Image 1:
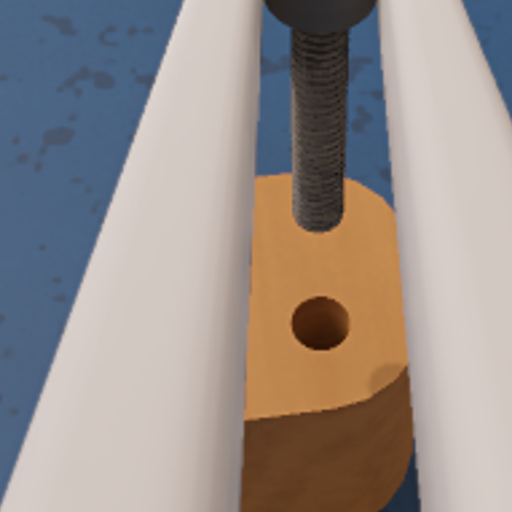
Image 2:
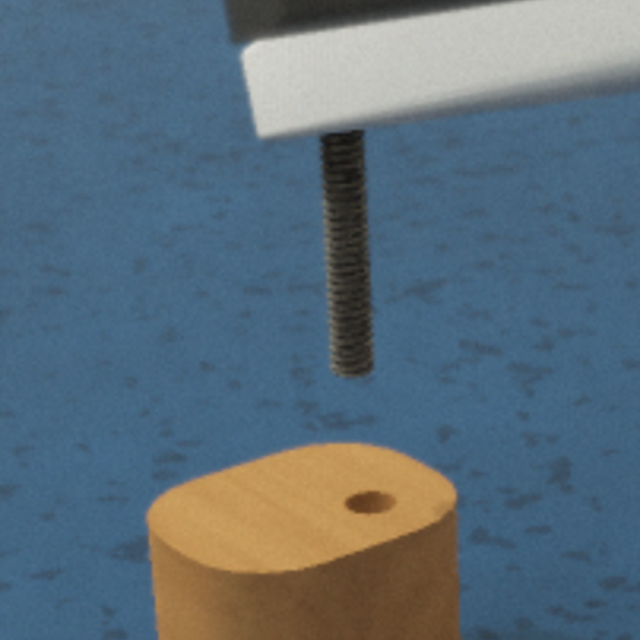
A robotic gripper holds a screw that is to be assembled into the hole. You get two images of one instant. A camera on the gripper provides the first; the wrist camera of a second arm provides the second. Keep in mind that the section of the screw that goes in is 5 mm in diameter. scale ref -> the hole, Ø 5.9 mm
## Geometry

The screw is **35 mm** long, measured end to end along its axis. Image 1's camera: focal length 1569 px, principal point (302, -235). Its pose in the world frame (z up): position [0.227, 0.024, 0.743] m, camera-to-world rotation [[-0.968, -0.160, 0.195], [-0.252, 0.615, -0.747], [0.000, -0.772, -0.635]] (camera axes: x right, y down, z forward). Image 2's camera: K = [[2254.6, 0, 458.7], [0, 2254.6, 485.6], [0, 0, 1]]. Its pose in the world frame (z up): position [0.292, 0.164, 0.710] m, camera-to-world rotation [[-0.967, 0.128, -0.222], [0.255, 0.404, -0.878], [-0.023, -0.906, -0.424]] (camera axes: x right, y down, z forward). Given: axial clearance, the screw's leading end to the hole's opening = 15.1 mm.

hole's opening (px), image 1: (320, 323)
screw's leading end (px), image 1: (318, 212)
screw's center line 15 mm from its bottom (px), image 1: (319, 110)
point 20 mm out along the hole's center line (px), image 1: (322, 202)
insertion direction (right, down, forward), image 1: [0.00, 0.77, 0.64]
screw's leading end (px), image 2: (352, 370)
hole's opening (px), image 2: (370, 502)
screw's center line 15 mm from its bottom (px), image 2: (346, 239)
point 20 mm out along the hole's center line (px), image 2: (363, 334)
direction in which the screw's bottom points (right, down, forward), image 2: [0.02, 0.91, 0.42]
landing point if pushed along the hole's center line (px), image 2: (358, 495)
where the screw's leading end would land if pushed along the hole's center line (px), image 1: (317, 302)
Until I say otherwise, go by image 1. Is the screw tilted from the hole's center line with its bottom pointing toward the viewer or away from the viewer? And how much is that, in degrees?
0°
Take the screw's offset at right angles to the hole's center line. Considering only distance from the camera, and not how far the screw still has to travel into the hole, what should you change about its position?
Move it closer to the camera
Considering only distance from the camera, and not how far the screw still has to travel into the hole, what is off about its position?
It is too far from the camera
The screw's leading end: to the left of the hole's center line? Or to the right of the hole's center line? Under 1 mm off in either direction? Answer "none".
none
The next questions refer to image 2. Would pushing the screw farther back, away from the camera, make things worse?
Yes
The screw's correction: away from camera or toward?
Toward the camera.
